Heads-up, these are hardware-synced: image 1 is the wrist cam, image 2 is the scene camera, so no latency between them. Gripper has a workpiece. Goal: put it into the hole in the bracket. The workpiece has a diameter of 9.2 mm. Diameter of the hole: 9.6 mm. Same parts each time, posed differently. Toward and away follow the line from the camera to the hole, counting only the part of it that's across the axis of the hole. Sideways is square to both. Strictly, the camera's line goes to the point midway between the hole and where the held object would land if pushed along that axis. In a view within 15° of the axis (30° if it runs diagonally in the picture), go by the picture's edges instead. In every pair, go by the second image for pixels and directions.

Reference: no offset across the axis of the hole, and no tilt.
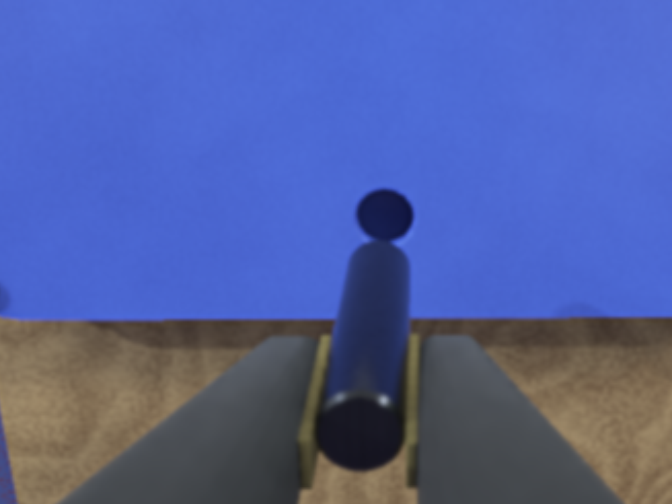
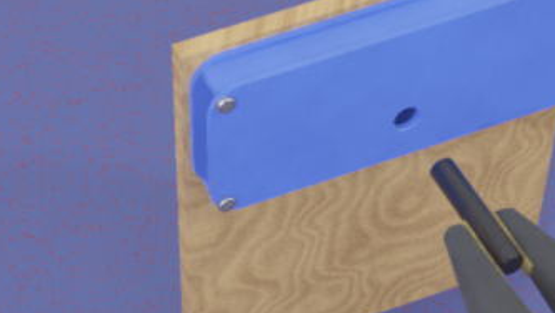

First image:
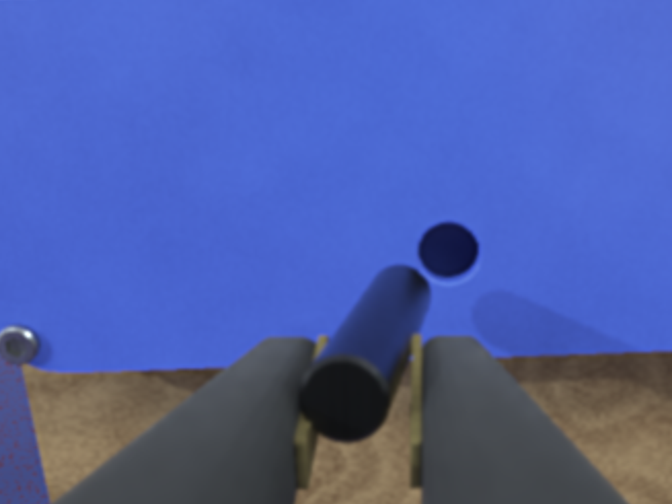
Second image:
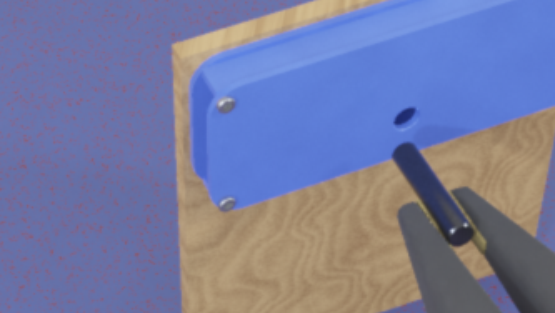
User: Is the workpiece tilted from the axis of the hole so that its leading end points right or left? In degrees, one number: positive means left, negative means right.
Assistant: 0
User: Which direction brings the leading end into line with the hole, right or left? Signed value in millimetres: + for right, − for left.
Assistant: 7
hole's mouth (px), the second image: (406, 118)
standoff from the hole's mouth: 13 mm

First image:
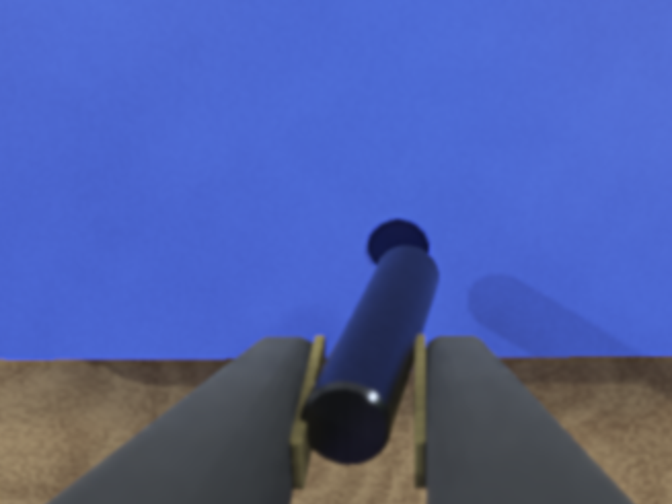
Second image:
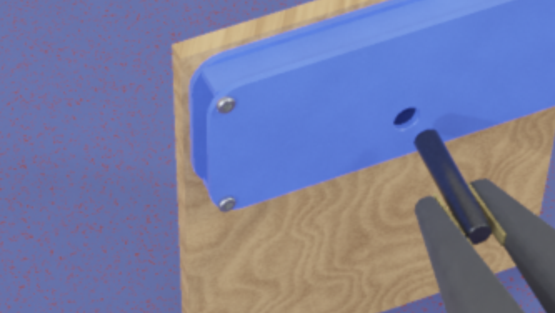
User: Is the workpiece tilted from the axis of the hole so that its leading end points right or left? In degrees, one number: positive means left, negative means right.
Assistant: -5
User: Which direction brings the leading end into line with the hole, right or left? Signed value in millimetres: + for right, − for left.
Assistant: -1
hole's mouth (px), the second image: (406, 118)
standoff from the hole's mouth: 11 mm
